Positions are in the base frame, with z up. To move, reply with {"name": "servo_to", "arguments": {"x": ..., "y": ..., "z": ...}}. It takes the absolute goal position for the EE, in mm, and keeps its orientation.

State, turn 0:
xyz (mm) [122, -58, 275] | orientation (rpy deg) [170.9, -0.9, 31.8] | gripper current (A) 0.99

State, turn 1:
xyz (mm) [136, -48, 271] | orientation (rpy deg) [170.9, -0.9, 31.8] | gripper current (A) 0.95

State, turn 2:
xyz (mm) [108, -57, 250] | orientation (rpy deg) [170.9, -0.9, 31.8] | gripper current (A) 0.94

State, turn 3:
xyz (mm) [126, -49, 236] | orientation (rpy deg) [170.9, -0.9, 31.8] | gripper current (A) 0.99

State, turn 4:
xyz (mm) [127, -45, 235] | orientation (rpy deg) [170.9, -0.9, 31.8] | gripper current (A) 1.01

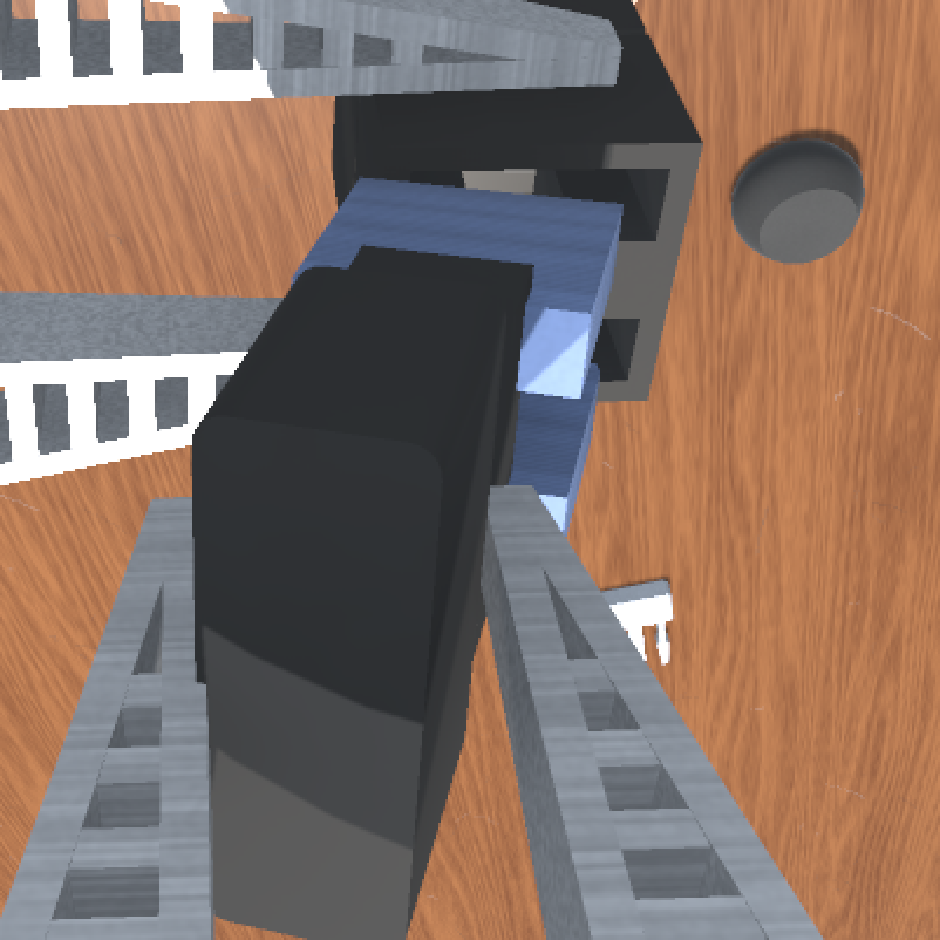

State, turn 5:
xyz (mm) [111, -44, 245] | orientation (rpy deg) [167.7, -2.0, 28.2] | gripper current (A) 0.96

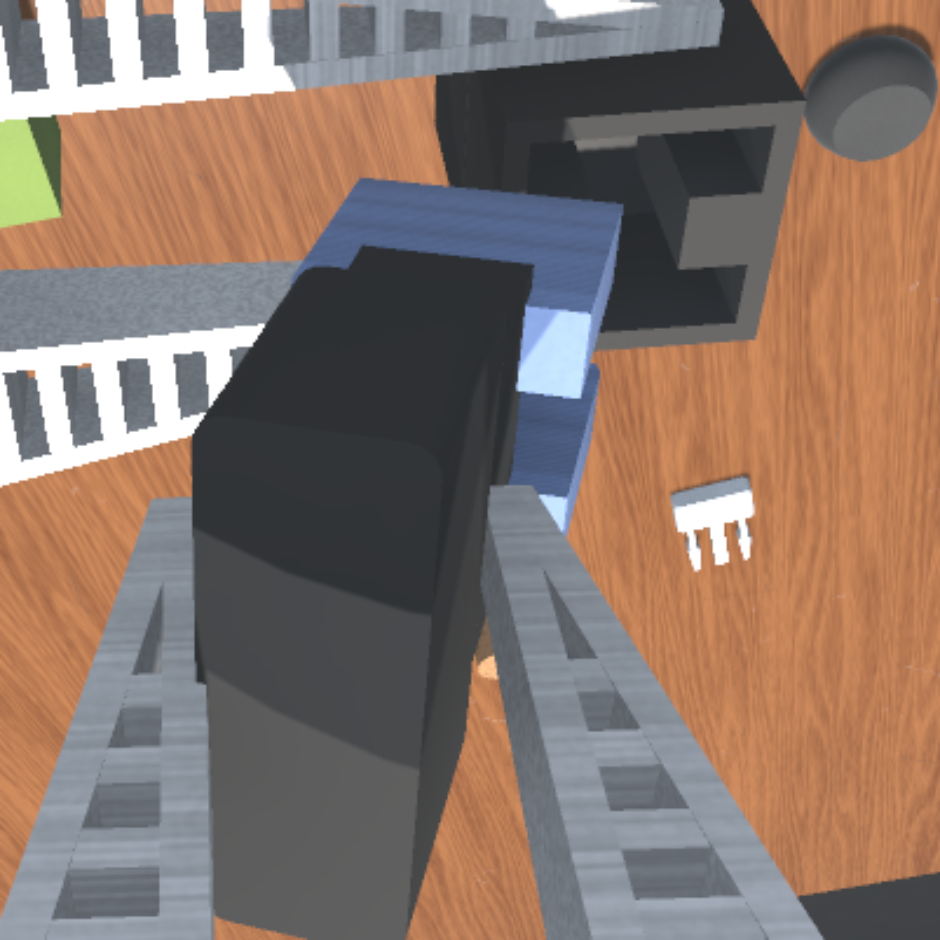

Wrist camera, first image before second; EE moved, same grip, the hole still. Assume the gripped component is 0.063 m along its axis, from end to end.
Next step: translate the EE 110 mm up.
{"name": "servo_to", "arguments": {"x": 111, "y": -44, "z": 355}}
